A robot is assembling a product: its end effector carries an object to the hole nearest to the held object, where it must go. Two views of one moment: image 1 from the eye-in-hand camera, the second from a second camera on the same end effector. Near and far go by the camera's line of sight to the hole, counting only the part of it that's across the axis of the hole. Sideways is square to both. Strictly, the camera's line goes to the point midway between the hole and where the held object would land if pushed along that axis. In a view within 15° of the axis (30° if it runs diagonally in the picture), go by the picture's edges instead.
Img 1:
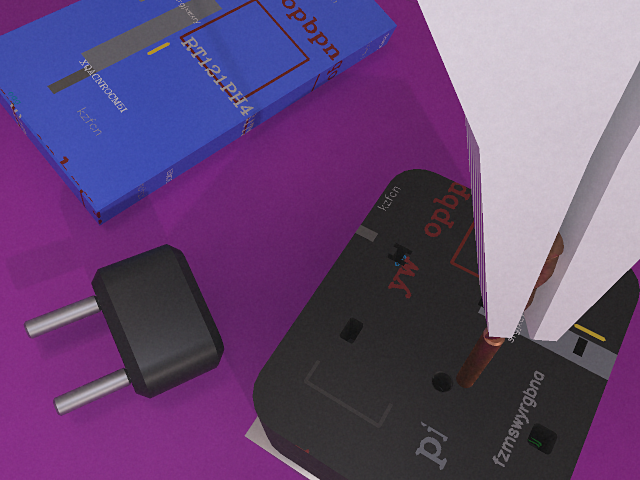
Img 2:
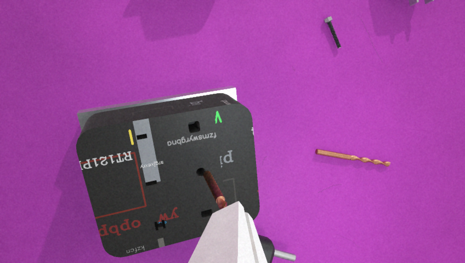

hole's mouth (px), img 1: [442, 381]
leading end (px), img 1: [464, 379]
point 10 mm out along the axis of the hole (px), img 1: [450, 367]
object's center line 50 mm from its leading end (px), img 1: [544, 260]
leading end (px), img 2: [206, 174]
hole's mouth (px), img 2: [200, 172]
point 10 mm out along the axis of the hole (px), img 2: [205, 181]
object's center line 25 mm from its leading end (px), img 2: [221, 201]
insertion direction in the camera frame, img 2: [-0.28, -0.29, 0.91]
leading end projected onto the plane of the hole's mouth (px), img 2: [202, 165]
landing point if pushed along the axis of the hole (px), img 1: [455, 394]
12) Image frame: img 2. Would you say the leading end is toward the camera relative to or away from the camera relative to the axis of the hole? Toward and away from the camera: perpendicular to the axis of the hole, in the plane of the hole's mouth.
toward
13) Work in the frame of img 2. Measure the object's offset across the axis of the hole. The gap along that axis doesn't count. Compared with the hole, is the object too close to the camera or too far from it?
Too close
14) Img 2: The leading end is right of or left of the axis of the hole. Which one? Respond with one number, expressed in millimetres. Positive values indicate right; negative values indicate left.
2.0
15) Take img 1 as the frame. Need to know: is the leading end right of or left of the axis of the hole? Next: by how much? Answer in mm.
right, 3.6 mm
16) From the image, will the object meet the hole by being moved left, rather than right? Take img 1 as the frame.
Yes
